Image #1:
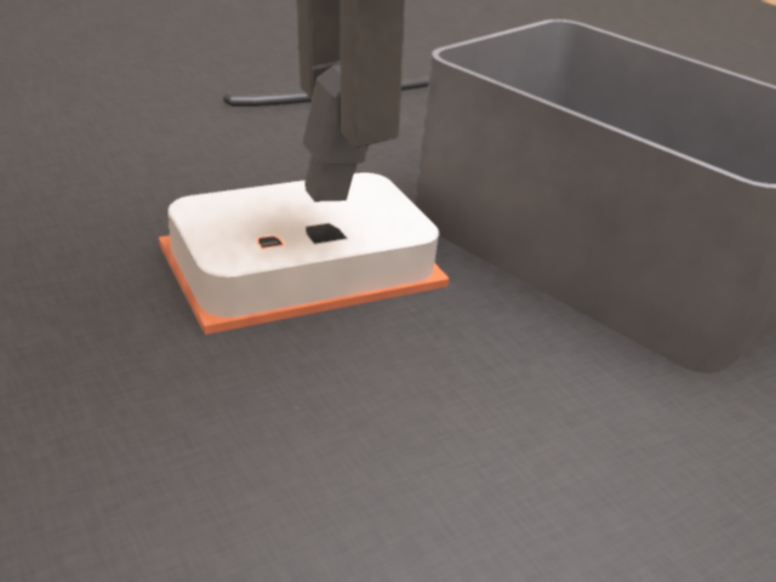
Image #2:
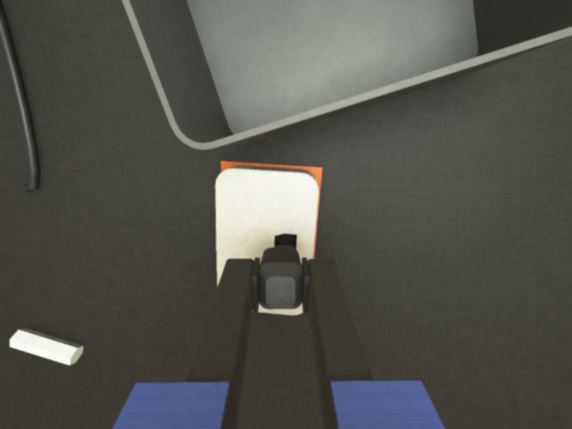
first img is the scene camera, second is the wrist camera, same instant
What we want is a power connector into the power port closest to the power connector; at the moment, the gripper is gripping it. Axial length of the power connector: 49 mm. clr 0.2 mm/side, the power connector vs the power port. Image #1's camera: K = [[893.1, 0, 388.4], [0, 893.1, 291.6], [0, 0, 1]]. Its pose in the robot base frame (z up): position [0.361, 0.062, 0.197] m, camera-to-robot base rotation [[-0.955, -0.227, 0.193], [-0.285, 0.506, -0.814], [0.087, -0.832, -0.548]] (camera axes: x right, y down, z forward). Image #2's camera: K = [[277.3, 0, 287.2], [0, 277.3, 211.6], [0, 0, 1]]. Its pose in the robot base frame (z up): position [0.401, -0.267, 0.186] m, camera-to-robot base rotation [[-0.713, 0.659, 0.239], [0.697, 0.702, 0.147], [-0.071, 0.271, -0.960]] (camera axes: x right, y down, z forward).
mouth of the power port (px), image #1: (324, 232)
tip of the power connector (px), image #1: (322, 192)
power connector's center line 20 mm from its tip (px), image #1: (334, 146)
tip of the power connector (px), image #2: (280, 257)
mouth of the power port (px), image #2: (285, 244)
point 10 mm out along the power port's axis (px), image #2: (284, 250)
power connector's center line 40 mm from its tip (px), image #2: (280, 283)
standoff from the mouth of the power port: 17.3 mm
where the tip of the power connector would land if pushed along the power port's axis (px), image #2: (283, 245)
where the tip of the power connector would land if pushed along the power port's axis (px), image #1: (320, 231)
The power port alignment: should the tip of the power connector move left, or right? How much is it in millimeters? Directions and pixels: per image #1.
right, 1.4 mm
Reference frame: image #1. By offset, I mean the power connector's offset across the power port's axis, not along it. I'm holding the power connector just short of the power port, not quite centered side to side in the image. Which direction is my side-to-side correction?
Rightward.
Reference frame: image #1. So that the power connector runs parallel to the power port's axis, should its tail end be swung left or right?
left
